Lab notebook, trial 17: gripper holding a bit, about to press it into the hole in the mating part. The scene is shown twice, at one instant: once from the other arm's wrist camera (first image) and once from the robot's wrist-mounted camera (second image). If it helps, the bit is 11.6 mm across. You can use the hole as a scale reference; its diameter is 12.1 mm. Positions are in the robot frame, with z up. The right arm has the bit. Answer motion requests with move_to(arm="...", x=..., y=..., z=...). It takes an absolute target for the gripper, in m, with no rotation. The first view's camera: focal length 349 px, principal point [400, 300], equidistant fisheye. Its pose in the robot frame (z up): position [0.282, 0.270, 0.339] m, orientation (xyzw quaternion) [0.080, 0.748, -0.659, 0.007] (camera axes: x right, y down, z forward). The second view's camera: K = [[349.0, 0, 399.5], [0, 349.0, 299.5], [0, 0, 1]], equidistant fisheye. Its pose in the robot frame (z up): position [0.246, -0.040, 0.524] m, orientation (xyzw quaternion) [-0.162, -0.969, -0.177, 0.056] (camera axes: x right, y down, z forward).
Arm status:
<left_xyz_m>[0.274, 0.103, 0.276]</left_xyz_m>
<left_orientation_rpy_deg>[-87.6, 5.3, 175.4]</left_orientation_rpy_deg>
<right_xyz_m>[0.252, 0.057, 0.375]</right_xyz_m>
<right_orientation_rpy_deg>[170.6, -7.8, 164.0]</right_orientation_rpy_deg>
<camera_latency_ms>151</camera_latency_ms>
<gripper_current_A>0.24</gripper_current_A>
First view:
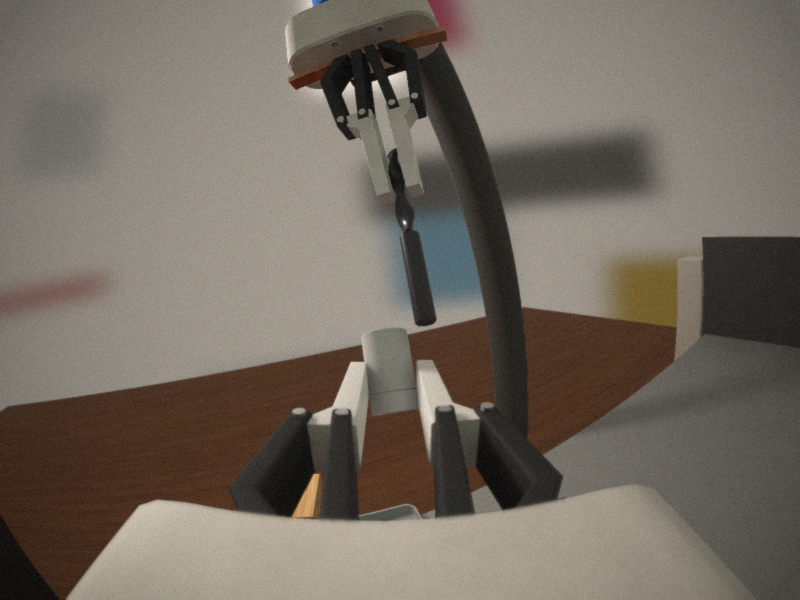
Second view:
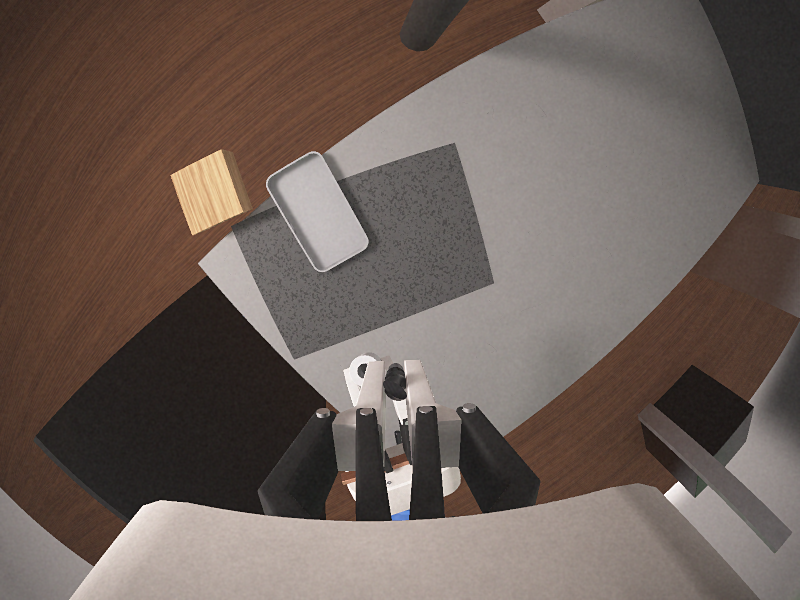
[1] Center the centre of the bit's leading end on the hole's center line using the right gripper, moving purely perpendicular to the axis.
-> move_to(arm="right", x=0.274, y=0.051, z=0.372)
